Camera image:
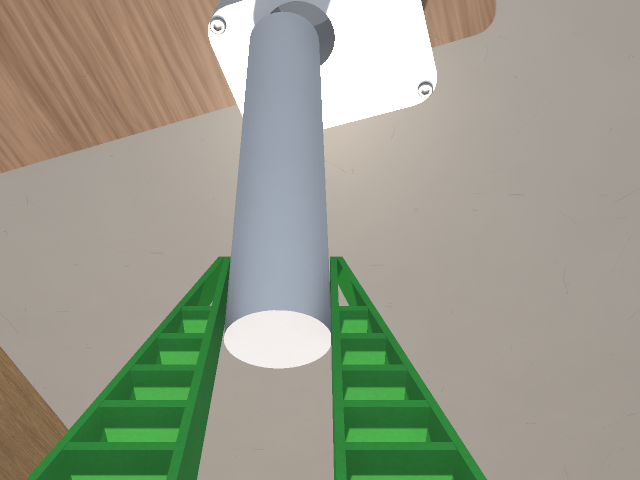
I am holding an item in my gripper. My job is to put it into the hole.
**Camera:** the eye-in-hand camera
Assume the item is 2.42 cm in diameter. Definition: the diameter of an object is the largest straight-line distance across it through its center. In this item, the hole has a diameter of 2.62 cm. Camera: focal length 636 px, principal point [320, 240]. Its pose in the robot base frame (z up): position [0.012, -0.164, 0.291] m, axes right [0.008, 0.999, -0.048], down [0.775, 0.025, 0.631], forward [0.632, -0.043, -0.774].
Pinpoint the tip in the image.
[284, 43]
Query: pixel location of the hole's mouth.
[298, 37]
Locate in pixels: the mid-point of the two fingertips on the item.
[280, 267]
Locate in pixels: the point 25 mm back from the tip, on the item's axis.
[283, 86]
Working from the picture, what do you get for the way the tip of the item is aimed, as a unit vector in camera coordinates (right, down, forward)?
[-0.02, -0.75, 0.66]
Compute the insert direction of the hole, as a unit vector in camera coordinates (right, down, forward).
[0.05, -0.63, 0.77]
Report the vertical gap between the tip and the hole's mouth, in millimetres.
9.1
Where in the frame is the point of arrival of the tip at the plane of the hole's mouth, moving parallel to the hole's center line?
[286, 33]
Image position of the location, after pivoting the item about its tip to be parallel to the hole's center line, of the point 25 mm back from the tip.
[277, 74]
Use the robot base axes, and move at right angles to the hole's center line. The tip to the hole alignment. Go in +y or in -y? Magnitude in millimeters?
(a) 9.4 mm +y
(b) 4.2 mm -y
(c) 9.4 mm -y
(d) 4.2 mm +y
d
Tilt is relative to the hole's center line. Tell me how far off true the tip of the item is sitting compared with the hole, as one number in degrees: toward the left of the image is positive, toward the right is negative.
6°
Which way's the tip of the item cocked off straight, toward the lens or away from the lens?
Toward
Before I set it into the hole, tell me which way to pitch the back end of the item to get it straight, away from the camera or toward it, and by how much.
Toward the camera by 9°
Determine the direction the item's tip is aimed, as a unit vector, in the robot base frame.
[-0.17, -0.07, -0.98]
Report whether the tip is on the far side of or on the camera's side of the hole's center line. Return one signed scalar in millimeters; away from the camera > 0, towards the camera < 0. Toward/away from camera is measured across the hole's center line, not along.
-0.4
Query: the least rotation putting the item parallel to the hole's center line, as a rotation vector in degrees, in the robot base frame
[4, -10, 0]
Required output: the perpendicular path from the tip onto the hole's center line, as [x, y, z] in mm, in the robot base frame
[1.4, 4.2, 0.0]
